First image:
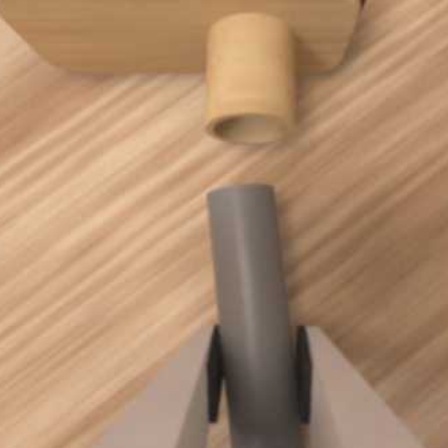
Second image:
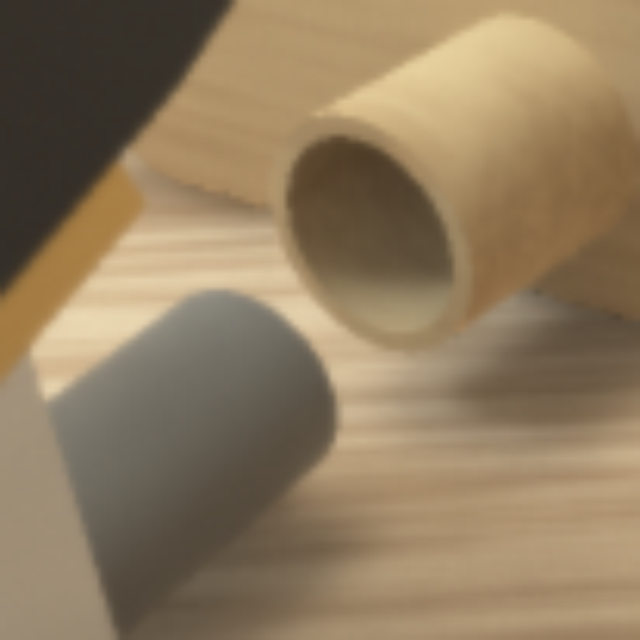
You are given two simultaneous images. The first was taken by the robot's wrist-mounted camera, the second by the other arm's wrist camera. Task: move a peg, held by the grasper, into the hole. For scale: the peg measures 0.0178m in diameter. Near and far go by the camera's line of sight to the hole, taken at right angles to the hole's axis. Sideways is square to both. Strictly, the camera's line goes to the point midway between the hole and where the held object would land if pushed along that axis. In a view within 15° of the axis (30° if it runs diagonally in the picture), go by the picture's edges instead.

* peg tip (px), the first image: (240, 192)
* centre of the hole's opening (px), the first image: (250, 130)
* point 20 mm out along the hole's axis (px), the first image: (249, 211)
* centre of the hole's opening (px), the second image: (368, 235)
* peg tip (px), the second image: (248, 383)
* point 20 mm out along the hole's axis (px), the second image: (204, 337)
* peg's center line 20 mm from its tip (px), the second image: (98, 506)
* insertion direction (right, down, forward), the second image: [0.59, -0.44, 0.68]
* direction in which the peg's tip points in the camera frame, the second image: [0.48, -0.48, 0.73]
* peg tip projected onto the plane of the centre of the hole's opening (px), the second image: (353, 315)
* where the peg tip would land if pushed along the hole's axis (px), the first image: (241, 142)

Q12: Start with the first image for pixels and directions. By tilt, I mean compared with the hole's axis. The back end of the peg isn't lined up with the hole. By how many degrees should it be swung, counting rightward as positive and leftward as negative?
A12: -7°

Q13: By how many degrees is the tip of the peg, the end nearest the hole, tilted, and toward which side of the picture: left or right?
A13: 7° to the left

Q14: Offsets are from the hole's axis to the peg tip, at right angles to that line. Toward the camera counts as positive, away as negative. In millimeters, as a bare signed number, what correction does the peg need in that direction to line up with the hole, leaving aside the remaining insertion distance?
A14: 8.6
